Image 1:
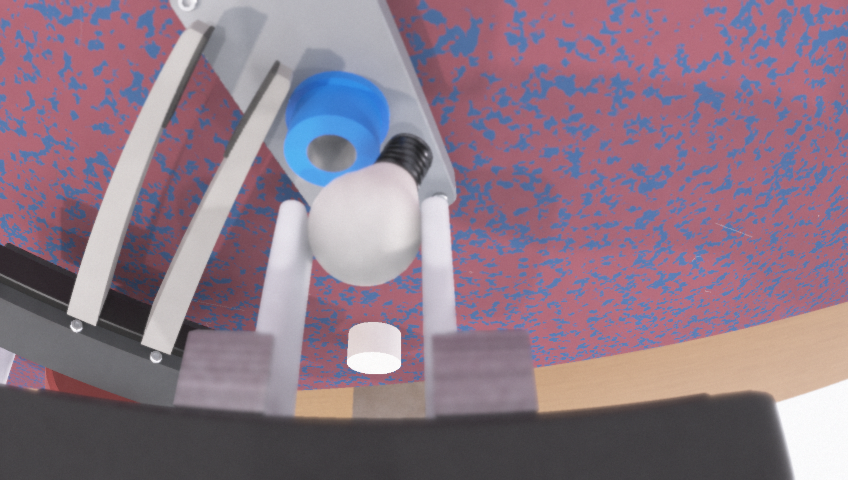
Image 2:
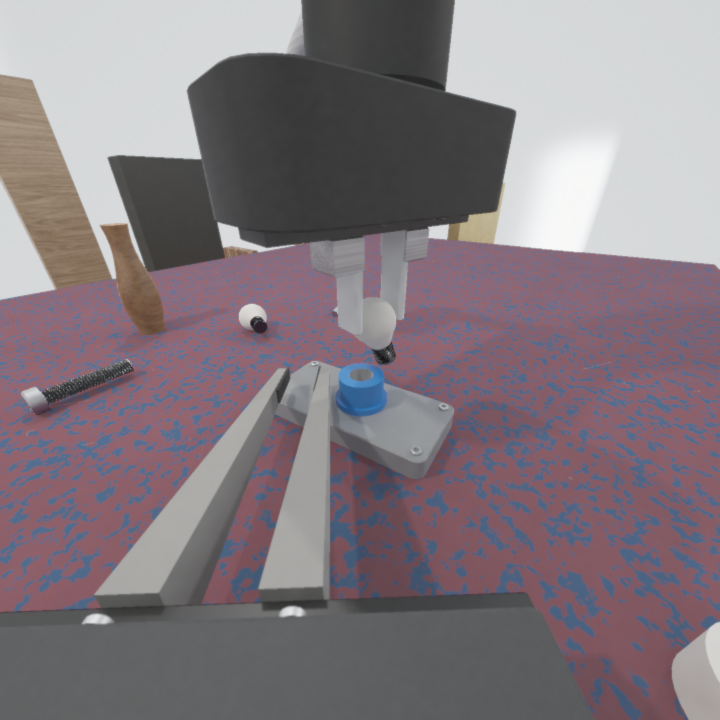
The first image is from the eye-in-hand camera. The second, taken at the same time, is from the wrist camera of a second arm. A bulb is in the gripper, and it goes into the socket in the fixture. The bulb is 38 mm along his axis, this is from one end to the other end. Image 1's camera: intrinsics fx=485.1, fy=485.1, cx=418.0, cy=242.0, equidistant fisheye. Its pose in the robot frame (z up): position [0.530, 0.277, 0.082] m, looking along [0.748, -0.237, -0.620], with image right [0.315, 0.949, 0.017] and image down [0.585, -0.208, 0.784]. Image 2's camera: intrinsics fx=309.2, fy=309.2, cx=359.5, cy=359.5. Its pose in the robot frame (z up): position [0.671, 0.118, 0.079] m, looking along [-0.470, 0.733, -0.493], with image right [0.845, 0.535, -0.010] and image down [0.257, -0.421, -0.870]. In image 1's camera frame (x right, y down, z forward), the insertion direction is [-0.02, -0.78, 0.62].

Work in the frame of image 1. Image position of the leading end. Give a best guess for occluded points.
(410, 152)

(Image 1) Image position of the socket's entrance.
(331, 153)

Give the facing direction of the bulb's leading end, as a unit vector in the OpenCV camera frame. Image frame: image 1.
[0.34, -0.71, 0.61]

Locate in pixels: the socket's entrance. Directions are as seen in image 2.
(361, 374)

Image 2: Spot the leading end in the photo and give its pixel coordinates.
(386, 358)

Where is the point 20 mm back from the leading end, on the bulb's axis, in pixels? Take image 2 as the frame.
(376, 330)

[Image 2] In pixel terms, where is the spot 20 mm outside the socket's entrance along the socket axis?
(360, 340)

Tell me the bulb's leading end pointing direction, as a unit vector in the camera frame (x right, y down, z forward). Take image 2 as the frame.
[0.31, 0.71, 0.63]

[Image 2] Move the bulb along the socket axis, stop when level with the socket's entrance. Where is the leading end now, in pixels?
(385, 361)

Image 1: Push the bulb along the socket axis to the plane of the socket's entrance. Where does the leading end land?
(410, 146)

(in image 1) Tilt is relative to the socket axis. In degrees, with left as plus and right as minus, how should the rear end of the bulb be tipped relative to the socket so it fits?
-21°

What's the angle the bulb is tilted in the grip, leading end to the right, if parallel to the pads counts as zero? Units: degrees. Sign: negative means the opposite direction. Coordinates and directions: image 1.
21

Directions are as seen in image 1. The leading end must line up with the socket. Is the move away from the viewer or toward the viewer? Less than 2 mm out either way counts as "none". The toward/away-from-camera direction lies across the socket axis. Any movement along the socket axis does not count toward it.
away

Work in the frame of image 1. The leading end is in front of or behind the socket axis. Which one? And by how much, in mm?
4.4 mm in front

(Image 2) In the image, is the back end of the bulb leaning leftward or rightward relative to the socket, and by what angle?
Leftward, 17°

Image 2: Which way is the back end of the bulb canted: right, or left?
It's canted left.
